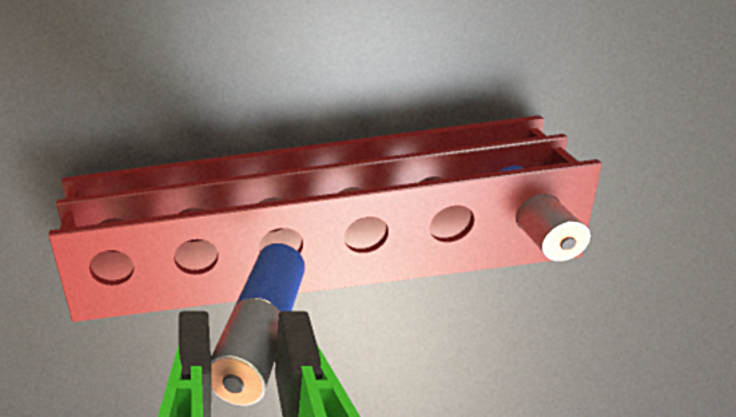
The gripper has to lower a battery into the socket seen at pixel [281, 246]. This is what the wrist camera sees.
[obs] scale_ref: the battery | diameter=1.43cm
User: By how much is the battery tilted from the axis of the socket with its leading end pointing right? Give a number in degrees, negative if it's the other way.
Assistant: 21

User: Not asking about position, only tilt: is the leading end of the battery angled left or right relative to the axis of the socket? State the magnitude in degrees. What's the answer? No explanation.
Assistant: Right, 21°

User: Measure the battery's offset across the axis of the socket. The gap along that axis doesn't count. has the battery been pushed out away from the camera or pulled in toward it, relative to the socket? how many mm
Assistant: pulled in toward the camera, 10.0 mm

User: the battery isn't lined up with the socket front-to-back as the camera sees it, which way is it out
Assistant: forward, toward the camera

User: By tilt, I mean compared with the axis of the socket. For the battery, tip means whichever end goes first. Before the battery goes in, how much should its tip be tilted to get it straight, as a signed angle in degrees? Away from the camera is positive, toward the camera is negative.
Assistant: -10°

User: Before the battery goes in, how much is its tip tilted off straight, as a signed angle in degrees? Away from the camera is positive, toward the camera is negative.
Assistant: +10°

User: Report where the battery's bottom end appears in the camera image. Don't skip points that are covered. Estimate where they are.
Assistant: (281, 263)

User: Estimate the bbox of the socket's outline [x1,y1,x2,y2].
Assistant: [258, 227, 303, 264]

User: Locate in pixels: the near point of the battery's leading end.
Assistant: (276, 242)

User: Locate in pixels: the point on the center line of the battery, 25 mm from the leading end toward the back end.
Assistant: (260, 314)

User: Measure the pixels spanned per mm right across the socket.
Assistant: 3.0

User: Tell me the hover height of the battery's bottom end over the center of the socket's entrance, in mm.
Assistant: 20.5 mm

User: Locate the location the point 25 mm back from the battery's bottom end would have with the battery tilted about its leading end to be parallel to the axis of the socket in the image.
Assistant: (299, 323)

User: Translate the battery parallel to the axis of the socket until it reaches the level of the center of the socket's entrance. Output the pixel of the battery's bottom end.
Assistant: (269, 223)
